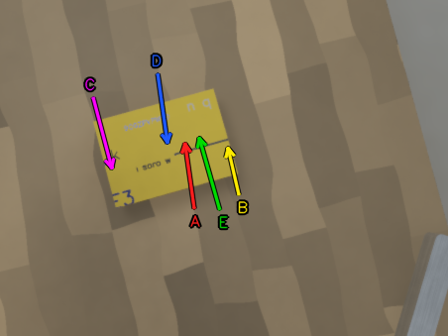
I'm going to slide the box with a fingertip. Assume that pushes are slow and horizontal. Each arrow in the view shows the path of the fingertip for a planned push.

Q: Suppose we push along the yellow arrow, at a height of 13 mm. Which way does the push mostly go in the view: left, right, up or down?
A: up

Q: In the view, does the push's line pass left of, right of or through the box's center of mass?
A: Right of it

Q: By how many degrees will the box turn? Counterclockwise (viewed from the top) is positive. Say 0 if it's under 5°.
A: 23
